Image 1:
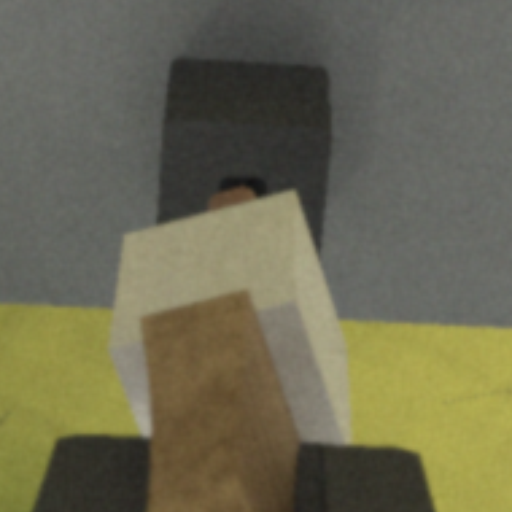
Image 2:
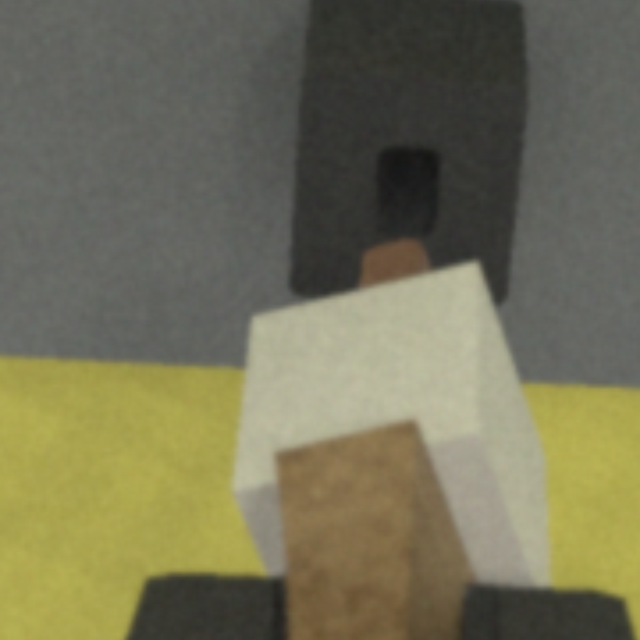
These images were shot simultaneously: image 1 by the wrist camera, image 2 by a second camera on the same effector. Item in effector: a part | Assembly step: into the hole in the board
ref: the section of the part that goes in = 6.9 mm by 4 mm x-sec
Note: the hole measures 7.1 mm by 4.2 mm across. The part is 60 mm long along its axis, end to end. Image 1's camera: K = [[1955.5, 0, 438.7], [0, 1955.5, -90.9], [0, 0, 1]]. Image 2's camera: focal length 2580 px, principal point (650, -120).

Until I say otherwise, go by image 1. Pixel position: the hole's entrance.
(241, 211)
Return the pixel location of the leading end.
(240, 222)
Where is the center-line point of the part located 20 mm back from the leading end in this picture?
(234, 361)
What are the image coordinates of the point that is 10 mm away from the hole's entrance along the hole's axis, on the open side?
(239, 275)
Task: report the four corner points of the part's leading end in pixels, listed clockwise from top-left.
(205, 195), (251, 183), (274, 250), (229, 261)
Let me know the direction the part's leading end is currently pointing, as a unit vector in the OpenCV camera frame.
[-0.07, -0.38, 0.92]
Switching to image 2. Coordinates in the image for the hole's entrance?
(406, 192)
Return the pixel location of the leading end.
(404, 283)
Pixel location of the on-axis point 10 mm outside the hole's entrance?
(404, 280)
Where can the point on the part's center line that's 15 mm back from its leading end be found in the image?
(399, 435)
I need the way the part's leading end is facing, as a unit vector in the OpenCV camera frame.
[-0.07, -0.46, 0.88]
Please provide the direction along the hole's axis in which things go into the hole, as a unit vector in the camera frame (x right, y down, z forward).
[-0.07, -0.44, 0.90]
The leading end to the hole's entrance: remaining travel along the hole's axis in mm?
6 mm
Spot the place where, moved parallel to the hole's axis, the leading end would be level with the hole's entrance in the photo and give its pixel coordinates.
(406, 228)
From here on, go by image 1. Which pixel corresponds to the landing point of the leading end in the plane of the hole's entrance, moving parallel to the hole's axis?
(241, 183)
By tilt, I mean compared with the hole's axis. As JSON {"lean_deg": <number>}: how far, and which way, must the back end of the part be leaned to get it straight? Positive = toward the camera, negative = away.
{"lean_deg": -2}
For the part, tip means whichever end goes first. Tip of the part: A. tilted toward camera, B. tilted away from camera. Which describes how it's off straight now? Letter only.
B
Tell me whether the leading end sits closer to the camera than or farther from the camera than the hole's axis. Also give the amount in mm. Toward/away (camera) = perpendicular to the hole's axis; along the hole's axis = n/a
3 mm closer
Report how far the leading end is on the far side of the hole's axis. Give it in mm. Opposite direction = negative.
-3
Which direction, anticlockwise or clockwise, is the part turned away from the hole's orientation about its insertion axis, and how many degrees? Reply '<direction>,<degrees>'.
anticlockwise,21
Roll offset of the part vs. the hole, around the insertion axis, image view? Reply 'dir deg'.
ccw 21
